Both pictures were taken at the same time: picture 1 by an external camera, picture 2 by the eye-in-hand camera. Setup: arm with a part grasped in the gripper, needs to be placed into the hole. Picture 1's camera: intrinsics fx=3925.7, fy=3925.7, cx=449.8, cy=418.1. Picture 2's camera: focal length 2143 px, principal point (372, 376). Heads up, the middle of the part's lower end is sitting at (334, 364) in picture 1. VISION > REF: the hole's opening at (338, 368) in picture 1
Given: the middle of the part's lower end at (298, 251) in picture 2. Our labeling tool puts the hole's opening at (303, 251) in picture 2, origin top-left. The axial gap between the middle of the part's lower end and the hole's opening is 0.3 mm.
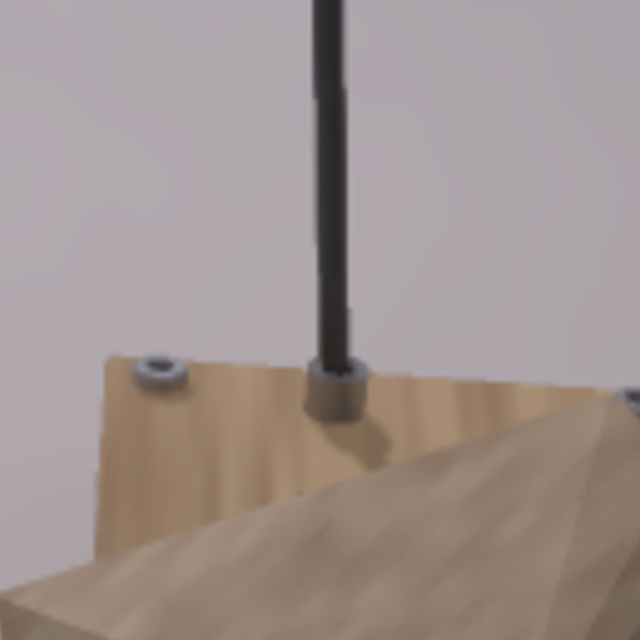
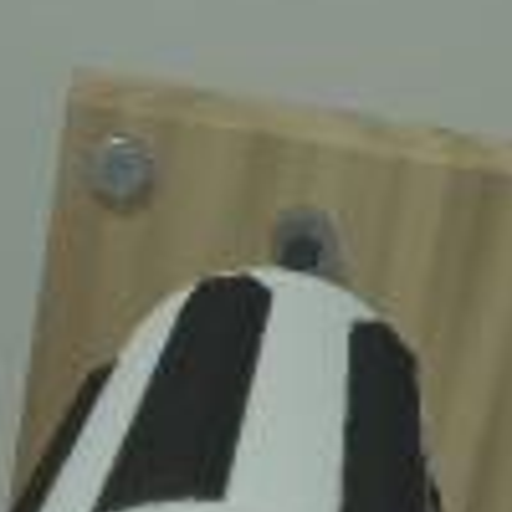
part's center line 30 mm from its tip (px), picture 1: (329, 77)
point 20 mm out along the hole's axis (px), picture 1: (356, 185)
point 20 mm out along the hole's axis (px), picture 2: (315, 318)
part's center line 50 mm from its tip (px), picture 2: (272, 381)
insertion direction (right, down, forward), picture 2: [-0.08, -0.33, 0.94]
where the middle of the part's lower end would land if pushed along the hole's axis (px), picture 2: (298, 250)
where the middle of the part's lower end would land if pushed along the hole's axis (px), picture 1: (333, 367)
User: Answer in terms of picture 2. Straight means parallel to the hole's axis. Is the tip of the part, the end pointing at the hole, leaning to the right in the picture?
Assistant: Yes
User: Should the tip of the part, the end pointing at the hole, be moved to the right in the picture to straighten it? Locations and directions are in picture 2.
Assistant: No
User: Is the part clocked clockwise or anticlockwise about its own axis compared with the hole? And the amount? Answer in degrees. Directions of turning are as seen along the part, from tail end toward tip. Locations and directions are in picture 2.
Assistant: Can't tell exactly from this view: somewhere between 1° clockwise and 36° anticlockwise. I'd look again from closer, or from another side.
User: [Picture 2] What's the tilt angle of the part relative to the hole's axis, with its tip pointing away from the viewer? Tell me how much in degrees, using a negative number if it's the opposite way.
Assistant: 6
